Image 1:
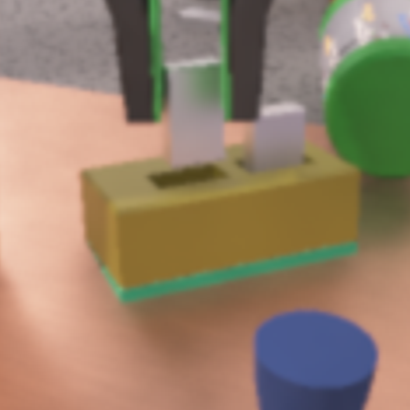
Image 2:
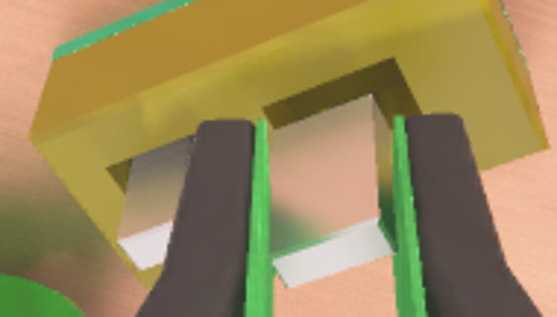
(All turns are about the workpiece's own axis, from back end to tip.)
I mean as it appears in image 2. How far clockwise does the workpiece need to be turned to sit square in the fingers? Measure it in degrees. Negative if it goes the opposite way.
23
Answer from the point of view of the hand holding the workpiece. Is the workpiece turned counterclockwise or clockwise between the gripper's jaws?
counterclockwise
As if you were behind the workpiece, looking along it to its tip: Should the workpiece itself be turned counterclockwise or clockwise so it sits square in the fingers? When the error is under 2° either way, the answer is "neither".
clockwise
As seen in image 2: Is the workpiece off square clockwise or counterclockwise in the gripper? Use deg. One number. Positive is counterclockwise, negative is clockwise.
23
